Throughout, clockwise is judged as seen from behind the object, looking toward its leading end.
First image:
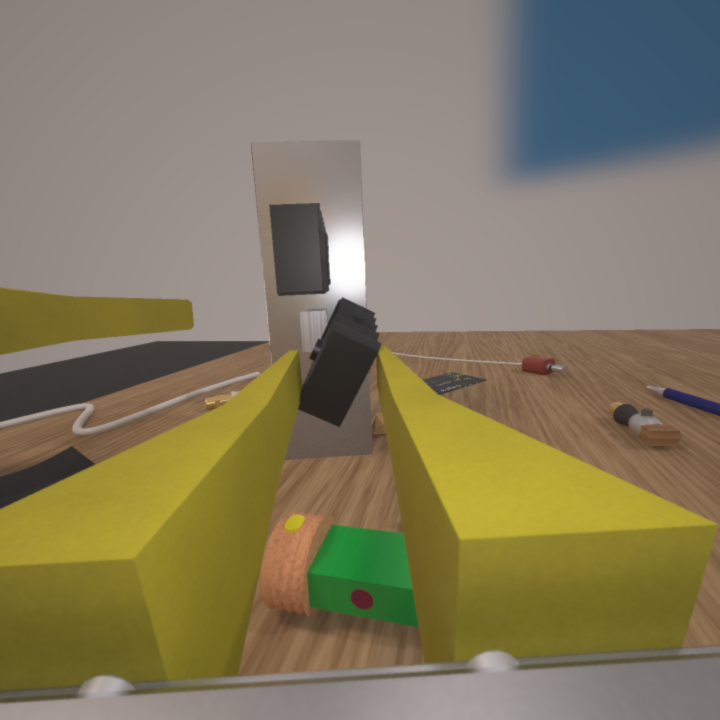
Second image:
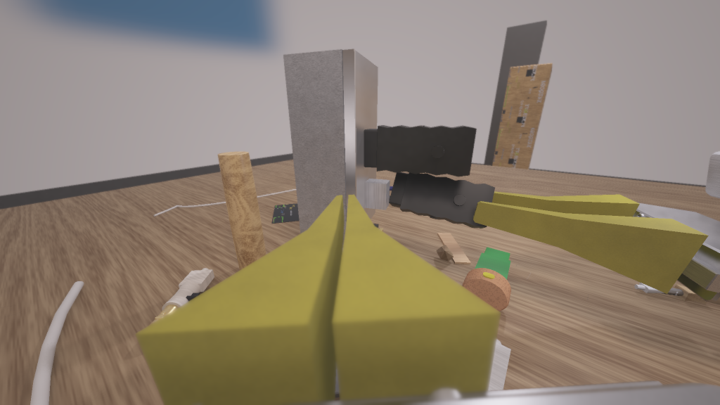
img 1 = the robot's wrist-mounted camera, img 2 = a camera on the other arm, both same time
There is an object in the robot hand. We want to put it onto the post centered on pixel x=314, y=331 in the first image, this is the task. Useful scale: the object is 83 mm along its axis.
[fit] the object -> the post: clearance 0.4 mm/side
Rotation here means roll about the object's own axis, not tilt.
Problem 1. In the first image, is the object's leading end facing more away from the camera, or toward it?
away

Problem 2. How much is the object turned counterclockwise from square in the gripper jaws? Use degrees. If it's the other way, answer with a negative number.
-28

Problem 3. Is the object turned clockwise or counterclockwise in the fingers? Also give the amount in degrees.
clockwise, 28°
